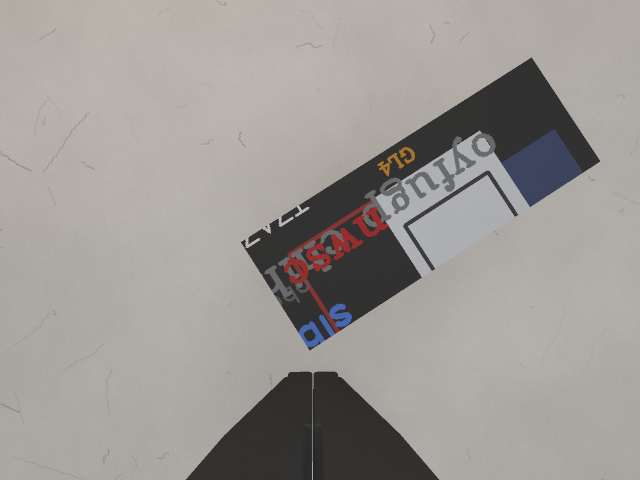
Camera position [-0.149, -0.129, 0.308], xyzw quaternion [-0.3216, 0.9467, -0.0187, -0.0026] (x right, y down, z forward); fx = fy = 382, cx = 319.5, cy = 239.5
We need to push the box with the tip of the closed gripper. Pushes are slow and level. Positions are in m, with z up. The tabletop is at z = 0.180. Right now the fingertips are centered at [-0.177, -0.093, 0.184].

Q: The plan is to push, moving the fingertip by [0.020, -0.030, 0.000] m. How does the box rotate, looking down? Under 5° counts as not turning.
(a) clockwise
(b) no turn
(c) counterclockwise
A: a

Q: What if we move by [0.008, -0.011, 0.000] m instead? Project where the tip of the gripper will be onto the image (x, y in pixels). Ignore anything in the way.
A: [313, 354]

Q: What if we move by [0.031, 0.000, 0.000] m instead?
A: [237, 338]

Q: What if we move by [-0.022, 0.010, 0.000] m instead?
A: [347, 463]

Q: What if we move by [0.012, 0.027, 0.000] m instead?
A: [231, 441]
